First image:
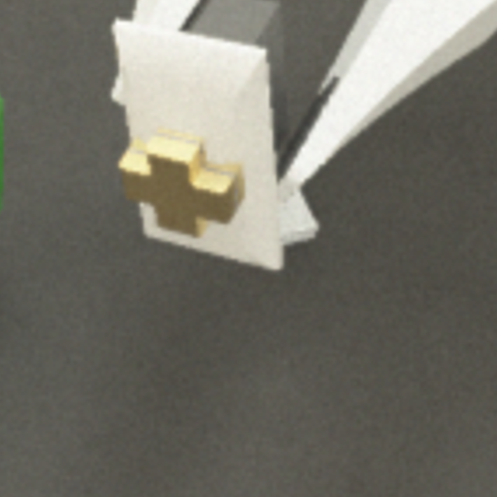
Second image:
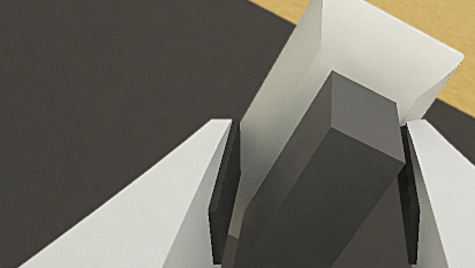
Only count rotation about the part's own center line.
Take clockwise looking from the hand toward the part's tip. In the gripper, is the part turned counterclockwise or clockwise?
Clockwise
